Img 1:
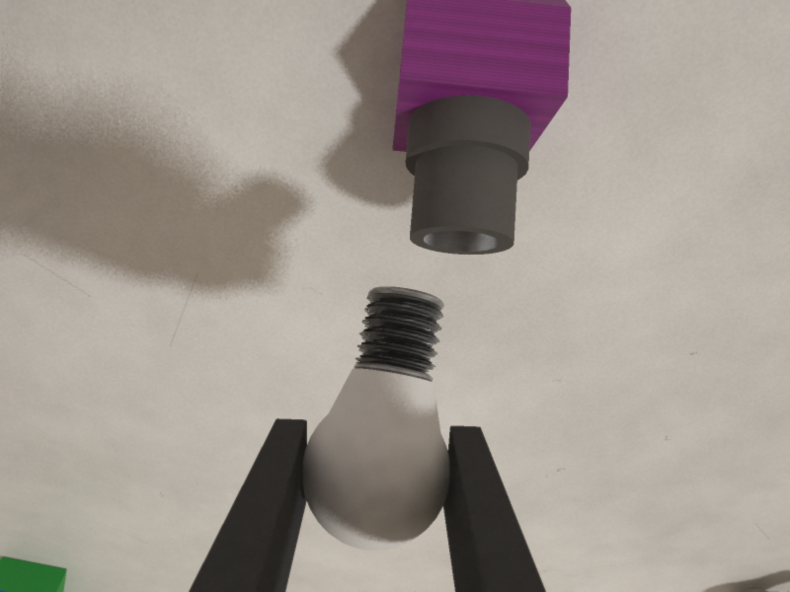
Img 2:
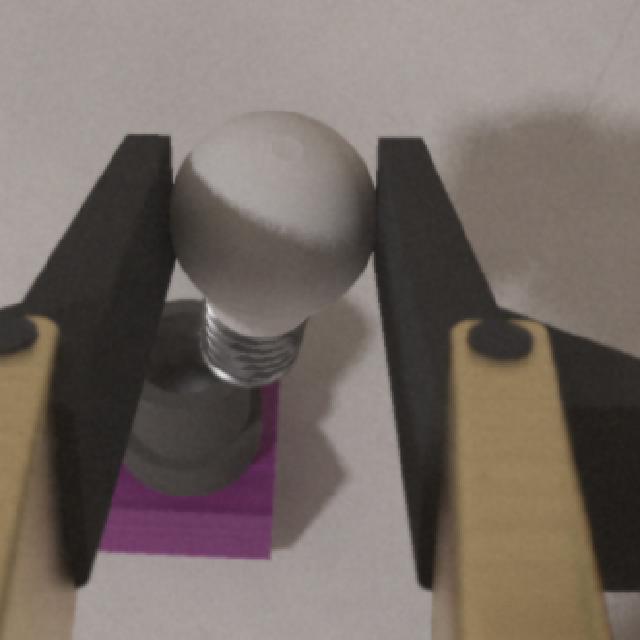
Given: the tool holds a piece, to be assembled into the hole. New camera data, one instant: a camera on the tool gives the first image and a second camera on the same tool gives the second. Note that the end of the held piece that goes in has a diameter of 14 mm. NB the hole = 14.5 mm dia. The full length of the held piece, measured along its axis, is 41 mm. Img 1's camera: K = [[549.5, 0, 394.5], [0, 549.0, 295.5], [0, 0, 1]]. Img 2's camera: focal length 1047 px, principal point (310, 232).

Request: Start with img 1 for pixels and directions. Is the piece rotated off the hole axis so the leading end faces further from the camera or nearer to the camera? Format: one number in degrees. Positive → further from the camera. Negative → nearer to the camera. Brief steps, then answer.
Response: If it were straight, the piece would be seen about 81° from end-on
It's seen about 77° from end-on
Its back end leans 81 - 77 = 4° nearer to the camera, so its leading end points further from the camera
Answer: 4

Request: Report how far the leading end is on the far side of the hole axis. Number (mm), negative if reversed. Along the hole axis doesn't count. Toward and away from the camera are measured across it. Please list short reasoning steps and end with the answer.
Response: Img 1: leading end at (406, 297), hole at (461, 241)
Img 2: leading end at (249, 344), hole at (184, 351)
Let g be the gap along the axis, d the offset away from img 1's camera, and s the offset to the right in img 1
s ≈ -9.1 mm
In img 1 it looks 10.1 mm out along the axis: 0.96 g + 0.27 d + 0.01 s = 10.1
In img 2 it looks 0.4 mm out along the axis: 0.55 g + 0.83 d + 0.04 s = 0.4
Solving: g = 12.7 mm, d = -7.5 mm
Answer: -7.5

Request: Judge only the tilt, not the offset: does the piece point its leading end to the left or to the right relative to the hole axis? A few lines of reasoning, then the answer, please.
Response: Leading end at (406, 297)
30 mm back along its center line: (375, 474)
If it were straight, that would be at (391, 475)
The difference has a component of 15.4 px to the left
At about 6.09 px/mm, that's 15.4 / 6.09 = 2.5 mm
Its back end leans asin(2.5 / 30) = 5° that way, so its leading end points to the right
Answer: right

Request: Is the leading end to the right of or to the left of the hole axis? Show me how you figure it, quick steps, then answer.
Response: Leading end at (406, 297), hole at (461, 241)
Gap along the axis ≈ 12.7 mm
Pushed straight in, it lands at (412, 227)
Its miss has a component of 49.7 px to the left
Scale that way ≈ 5.43 px/mm
Offset = 49.7 / 5.43 = 9.2 mm
Answer: left
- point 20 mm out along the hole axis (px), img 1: (454, 346)
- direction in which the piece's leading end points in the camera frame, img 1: [0.17, -0.96, 0.23]
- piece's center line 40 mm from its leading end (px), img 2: (285, 155)
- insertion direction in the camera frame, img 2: [-0.06, 0.64, 0.76]
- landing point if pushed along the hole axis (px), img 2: (248, 392)
